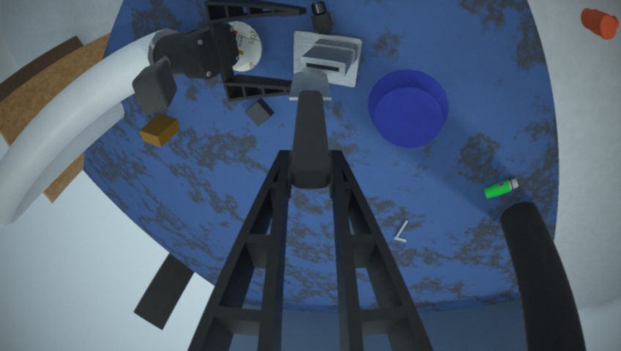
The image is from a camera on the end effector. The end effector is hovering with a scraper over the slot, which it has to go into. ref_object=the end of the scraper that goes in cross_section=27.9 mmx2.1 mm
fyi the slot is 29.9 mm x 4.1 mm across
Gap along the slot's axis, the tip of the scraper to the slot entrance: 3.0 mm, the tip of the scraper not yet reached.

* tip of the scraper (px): x=310, y=72
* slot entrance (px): x=322, y=67
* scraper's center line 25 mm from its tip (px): x=310, y=80
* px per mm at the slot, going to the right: 1.1
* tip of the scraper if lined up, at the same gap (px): x=321, y=68
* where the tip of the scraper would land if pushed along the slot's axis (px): x=311, y=71

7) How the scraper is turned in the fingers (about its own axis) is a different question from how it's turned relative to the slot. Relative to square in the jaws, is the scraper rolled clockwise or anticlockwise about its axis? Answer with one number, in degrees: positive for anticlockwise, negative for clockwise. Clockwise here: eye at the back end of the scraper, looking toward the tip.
-1

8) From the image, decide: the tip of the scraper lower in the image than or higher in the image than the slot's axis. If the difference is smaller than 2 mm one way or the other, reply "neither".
lower

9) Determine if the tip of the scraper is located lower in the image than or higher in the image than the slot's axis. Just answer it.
lower

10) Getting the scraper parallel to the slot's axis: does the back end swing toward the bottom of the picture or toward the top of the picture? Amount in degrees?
6° down

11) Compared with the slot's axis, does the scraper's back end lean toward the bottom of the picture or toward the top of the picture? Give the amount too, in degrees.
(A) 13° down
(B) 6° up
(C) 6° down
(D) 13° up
B
